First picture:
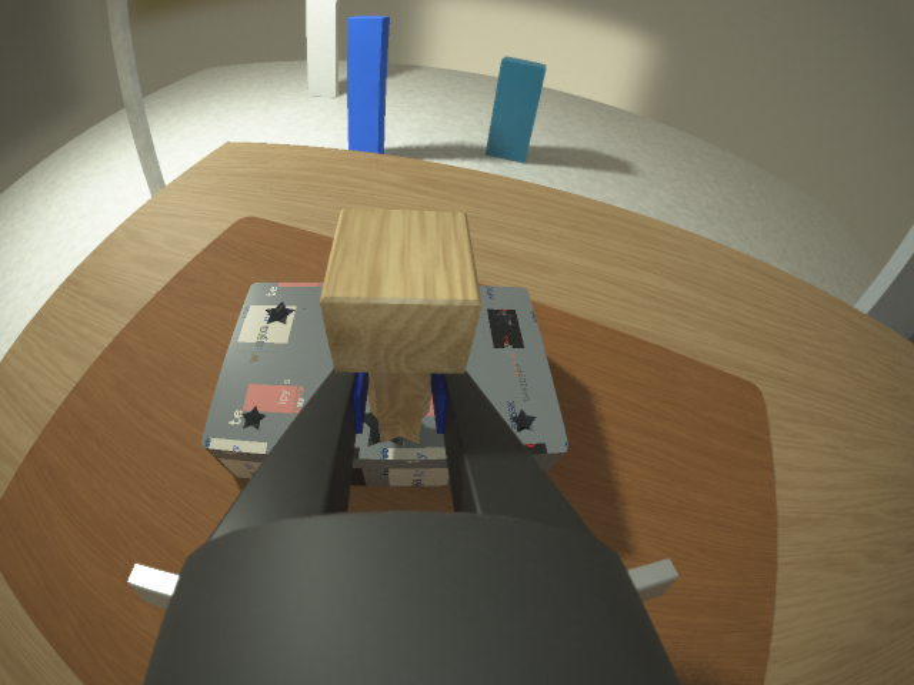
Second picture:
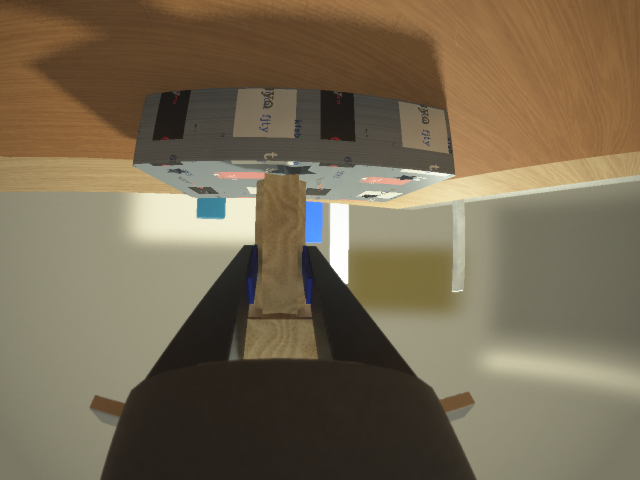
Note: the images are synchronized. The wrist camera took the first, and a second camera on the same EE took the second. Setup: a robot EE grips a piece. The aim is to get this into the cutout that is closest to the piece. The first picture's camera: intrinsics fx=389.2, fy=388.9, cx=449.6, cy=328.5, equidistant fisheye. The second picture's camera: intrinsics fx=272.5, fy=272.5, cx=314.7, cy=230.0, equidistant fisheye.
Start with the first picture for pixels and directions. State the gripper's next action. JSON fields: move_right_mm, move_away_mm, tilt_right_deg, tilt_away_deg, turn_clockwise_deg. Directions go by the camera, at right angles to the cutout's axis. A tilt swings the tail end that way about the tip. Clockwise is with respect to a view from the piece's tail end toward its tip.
{"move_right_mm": -6.4, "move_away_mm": 1.0, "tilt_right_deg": 0, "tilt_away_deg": 2, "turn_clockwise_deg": 0}
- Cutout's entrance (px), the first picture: (386, 423)
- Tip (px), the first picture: (399, 420)
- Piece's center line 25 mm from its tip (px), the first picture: (399, 396)
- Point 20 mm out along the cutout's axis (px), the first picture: (385, 404)
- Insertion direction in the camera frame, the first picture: [-0.11, 0.65, 0.75]
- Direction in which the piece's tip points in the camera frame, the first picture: [-0.11, 0.63, 0.77]
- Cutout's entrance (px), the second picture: (292, 171)
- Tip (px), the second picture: (281, 179)
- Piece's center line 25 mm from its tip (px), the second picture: (280, 222)
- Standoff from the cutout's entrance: 5.4 mm
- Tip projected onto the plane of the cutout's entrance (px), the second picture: (281, 170)
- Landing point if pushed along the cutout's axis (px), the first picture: (399, 425)
